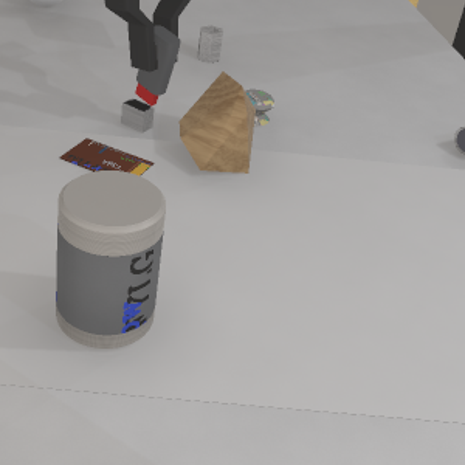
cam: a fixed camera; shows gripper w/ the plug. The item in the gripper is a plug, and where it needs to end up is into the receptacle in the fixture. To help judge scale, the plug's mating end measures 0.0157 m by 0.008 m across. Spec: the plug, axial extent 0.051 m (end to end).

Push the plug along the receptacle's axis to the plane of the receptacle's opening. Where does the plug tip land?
[146, 106]
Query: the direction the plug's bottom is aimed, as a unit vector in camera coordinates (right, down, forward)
[-0.26, 0.72, 0.64]
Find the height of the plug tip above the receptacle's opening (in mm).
6 mm
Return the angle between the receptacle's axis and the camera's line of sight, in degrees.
63°
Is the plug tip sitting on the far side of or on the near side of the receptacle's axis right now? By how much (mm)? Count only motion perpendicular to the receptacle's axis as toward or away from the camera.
Can't tell exactly from this view: probably between 6 mm to the near side and 4 mm to the far side. A closer look or another angle would help.
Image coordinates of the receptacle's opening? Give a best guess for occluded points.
[138, 105]
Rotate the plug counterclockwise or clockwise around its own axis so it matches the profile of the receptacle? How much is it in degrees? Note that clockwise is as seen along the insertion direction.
Hard to tell from this view: probably between 7° clockwise and 24° counterclockwise. A closer look or another angle would help.
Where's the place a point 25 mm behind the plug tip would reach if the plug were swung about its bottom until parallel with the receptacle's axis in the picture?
[150, 64]
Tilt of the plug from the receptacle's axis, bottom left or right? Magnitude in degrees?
Left, 9°
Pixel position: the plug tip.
[147, 98]
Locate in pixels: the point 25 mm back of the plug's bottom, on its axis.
[155, 68]
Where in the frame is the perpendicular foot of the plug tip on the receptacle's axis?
[138, 97]
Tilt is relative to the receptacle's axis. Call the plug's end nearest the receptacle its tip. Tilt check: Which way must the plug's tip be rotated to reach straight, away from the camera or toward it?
The tip must be rotated 10° toward the camera.
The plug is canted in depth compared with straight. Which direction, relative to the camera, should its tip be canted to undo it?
Toward the camera
